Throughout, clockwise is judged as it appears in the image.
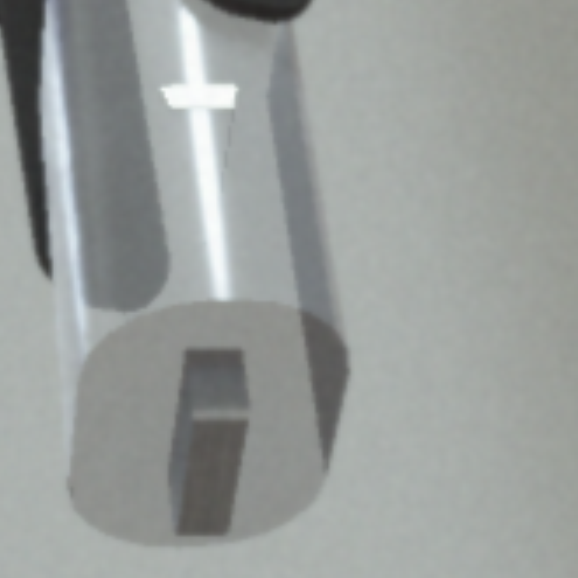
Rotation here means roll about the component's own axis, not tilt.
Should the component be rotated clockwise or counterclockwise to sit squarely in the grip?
Clockwise
